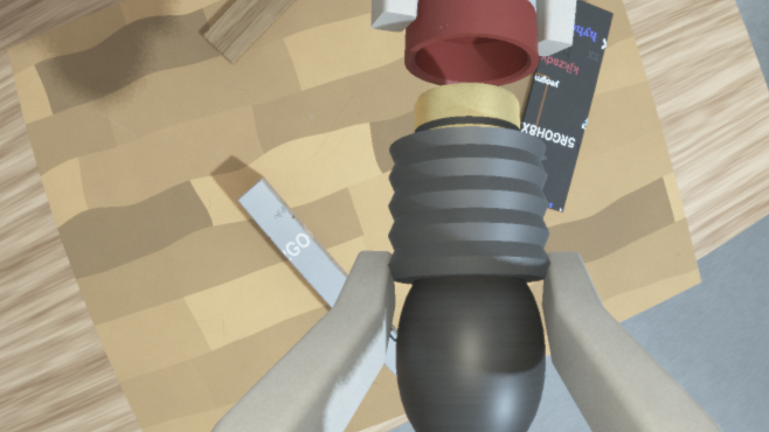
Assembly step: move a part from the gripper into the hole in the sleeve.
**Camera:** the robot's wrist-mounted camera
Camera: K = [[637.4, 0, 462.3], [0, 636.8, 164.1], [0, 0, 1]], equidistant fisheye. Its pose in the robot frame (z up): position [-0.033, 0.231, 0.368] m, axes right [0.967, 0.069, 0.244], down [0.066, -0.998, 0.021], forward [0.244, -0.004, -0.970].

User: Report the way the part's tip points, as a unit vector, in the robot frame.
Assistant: [-0.01, 0.96, -0.28]
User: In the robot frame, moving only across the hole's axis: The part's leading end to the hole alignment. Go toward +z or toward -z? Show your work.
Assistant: Move to the right ≈ 1.4 mm, along [0.96, 0.07, 0.25]
Move away from the viewer ≈ 4.9 mm, along [0.26, -0.26, -0.93]
z: 1.4 × 0.25 + 4.9 × -0.93 = -4.2 mm
Final answer: -z
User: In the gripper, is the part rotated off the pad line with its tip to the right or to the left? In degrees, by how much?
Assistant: 1° left
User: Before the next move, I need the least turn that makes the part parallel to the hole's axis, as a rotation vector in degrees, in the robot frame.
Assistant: [0, 0, -1]
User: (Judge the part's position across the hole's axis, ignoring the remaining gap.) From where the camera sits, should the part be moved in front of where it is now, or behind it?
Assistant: behind
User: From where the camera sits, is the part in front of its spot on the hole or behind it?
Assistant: in front
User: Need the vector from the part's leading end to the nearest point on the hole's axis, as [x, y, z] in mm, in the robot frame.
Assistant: [2.6, -1.2, -4.2]
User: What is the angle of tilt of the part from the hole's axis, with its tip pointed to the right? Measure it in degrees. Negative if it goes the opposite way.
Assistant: -1
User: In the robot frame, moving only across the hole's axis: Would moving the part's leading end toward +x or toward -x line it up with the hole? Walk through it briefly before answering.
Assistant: Move to the right ≈ 1.4 mm, along [0.96, 0.07, 0.25]
Move away from the viewer ≈ 4.9 mm, along [0.26, -0.26, -0.93]
x: 1.4 × 0.96 + 4.9 × 0.26 = 2.6 mm
Final answer: +x
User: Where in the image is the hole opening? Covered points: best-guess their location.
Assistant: (471, 63)
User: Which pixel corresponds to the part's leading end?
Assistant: (466, 101)
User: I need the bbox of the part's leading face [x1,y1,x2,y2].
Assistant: [417, 82, 516, 118]
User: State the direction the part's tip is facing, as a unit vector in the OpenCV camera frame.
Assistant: [-0.01, -0.96, 0.26]
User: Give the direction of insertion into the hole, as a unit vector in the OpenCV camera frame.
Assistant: [0.00, -0.97, 0.26]
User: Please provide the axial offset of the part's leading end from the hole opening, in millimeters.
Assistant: 13.6
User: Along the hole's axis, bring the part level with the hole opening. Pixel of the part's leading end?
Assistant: (466, 56)
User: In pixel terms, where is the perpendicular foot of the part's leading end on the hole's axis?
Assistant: (471, 108)
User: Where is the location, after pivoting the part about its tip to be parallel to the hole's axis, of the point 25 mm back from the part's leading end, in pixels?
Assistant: (466, 191)
